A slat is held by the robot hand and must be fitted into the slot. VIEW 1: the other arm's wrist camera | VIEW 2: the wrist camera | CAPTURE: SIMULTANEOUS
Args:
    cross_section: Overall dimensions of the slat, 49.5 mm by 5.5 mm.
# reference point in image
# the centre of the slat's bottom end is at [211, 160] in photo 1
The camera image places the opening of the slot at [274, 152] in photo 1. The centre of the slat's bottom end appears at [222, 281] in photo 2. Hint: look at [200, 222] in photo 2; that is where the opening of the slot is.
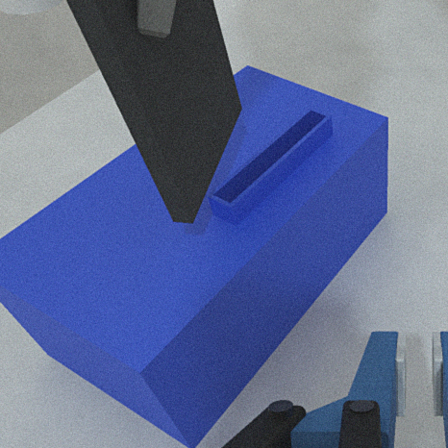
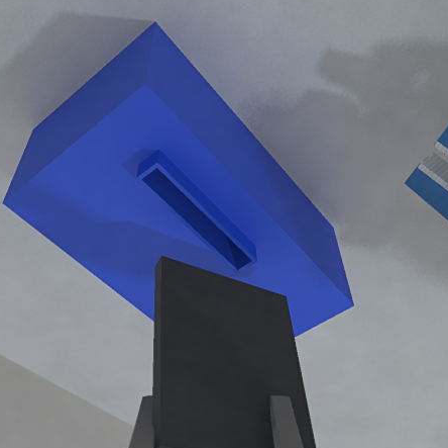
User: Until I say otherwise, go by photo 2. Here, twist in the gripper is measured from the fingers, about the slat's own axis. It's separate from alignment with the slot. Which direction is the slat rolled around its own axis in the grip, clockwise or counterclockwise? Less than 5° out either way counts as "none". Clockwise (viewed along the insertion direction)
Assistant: clockwise
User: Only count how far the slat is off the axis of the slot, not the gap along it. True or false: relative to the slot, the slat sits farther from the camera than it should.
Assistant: True
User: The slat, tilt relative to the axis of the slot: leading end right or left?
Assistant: left
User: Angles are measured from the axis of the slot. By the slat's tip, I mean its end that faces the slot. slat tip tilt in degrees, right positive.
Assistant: -2.2
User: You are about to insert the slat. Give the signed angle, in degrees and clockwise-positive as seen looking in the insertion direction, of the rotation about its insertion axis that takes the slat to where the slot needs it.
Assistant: +24.3°
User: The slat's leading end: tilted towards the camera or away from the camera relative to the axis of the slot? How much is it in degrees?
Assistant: towards, 2.0°
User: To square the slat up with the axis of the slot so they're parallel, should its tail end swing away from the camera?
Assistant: no
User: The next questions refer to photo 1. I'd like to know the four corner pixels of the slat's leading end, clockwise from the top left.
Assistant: [226, 108], [242, 109], [193, 224], [173, 222]
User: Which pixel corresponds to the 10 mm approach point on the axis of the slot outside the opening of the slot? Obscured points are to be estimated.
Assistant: [269, 128]
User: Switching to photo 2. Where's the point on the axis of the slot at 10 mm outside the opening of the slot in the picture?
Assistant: [200, 240]
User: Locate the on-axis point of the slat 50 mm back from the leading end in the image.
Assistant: [233, 399]
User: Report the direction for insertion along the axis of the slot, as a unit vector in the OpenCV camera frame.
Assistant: [-0.02, -0.66, 0.75]
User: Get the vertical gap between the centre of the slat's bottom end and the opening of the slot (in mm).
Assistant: 8.5 mm
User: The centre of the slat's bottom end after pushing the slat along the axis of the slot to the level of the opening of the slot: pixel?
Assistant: [222, 265]
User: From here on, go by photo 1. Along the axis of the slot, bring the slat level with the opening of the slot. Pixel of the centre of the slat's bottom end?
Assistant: [217, 181]
